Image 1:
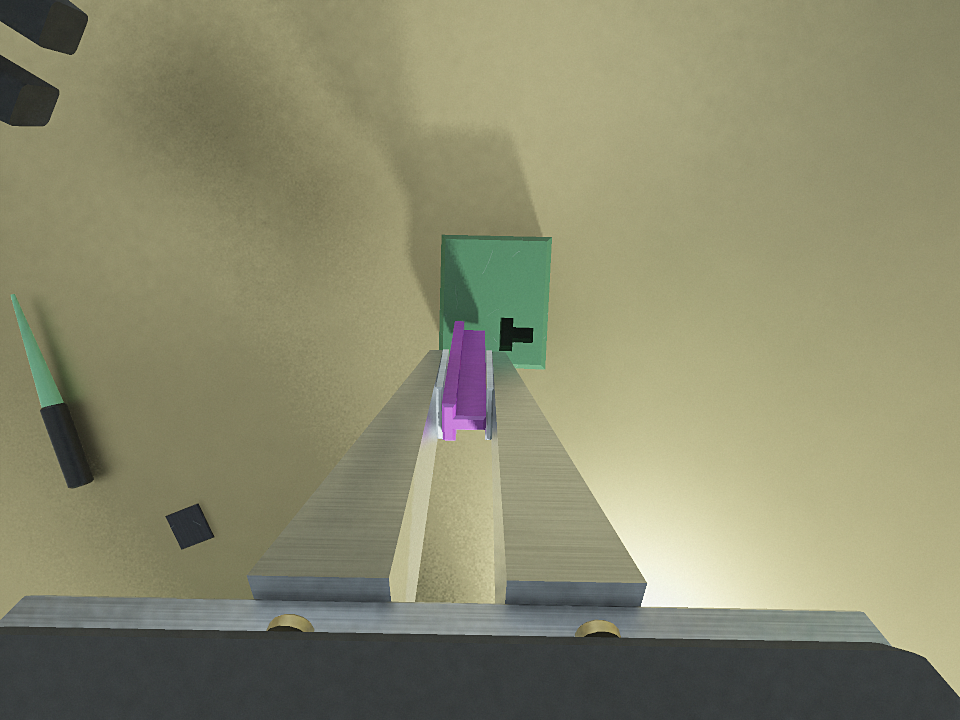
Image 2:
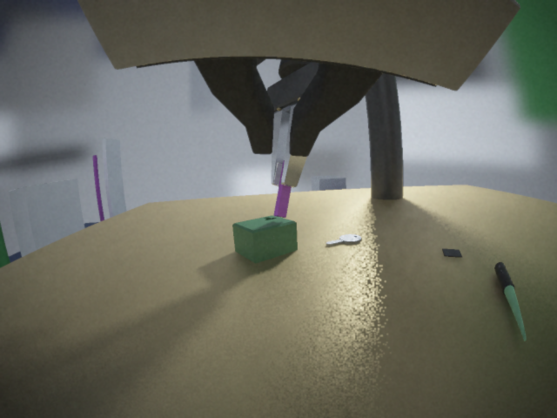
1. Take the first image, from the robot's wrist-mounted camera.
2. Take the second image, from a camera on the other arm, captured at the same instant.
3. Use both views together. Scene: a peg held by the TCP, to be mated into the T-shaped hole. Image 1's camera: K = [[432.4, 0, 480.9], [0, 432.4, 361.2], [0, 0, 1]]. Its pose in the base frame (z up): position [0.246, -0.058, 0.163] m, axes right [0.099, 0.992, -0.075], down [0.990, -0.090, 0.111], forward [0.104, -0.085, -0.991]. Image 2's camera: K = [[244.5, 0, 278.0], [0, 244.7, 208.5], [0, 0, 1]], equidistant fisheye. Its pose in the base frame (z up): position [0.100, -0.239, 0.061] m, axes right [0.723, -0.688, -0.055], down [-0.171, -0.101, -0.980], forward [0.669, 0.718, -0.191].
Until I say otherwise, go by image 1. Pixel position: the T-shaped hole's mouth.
(516, 334)
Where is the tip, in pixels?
(469, 334)
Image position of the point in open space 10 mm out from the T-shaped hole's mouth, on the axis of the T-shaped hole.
(516, 336)
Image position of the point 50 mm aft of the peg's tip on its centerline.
(464, 411)
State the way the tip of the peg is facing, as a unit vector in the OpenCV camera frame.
[0.00, -0.44, 0.90]
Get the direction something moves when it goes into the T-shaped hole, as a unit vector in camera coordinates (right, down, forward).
[0.07, -0.11, 0.99]
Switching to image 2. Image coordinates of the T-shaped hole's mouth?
(268, 218)
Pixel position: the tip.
(278, 216)
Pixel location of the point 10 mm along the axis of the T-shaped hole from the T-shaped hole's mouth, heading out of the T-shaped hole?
(267, 208)
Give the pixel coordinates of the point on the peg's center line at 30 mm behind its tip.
(283, 185)
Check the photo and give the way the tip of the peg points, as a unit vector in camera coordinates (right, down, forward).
[-0.17, 0.98, -0.08]
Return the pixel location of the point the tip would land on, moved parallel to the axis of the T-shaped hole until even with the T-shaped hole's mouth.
(278, 221)
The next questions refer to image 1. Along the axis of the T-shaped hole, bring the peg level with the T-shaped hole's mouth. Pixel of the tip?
(471, 334)
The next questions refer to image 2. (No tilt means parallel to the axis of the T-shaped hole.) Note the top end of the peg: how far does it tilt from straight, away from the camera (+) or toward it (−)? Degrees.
15°
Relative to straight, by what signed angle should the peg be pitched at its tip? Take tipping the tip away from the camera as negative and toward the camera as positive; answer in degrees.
-15°
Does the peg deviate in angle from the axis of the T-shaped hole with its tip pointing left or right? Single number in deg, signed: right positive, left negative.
-14
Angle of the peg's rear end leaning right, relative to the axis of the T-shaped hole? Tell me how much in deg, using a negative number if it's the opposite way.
14
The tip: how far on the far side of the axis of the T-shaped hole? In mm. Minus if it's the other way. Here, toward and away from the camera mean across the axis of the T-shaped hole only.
-13
